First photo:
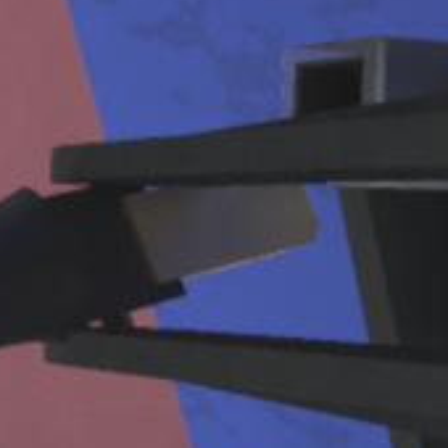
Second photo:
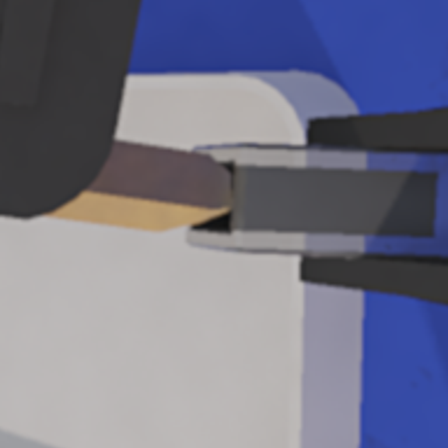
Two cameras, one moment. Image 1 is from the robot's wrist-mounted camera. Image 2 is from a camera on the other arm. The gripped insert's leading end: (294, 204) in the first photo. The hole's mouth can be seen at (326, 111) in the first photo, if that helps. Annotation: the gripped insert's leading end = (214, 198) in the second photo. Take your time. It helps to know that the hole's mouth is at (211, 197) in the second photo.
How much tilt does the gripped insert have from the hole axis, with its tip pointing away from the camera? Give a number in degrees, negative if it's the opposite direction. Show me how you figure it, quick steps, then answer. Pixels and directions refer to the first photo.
Tip at (294, 204)
30 mm back along its center line: (35, 268)
If it were straight, that would be at (4, 192)
The difference has a component of 31.3 px towards the camera
At about 8.94 px/mm, that's 31.3 / 8.94 = 3.5 mm
Its rear end leans asin(3.5 / 30) = 7° that way, so its tip points away from the camera
Answer: +7

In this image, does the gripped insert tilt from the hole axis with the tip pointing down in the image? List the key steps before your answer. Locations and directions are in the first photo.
Tip at (294, 204)
30 mm back along its center line: (35, 268)
If it were straight, that would be at (4, 192)
The difference has a component of 71.7 px down in the image
At about 12.57 px/mm, that's 71.7 / 12.57 = 5.7 mm
Its rear end leans asin(5.7 / 30) = 11° that way, so its tip points up in the image
Answer: no

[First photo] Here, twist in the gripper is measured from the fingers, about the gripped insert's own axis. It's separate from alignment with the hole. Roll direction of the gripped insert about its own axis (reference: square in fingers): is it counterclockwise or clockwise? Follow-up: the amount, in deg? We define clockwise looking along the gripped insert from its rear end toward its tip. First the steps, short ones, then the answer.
Across its tip, its midline runs from (283, 179) to (304, 228)
Square in the fingers, that would run from (291, 177) to (296, 230)
So it's rolled about 18° counterclockwise
Answer: counterclockwise, 18°

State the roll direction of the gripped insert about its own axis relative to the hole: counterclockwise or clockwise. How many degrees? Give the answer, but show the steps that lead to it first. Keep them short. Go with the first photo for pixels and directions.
Across its tip, its midline runs from (283, 179) to (304, 228)
Matched to the hole, that would run from (291, 177) to (296, 230)
So it's rolled about 17° counterclockwise
Answer: counterclockwise, 17°

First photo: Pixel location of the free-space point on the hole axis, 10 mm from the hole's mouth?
(236, 105)

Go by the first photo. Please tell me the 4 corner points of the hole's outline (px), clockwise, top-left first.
(298, 66), (360, 58), (356, 158), (294, 161)

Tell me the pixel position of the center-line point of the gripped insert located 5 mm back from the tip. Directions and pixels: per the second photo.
(160, 190)

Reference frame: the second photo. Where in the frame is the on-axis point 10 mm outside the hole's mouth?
(100, 193)

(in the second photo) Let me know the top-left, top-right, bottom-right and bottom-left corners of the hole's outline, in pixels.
(195, 165), (232, 164), (229, 231), (192, 227)

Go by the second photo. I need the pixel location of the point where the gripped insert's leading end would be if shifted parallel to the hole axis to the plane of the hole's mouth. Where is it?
(250, 200)

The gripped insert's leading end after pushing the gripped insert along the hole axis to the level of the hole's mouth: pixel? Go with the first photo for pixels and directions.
(321, 205)
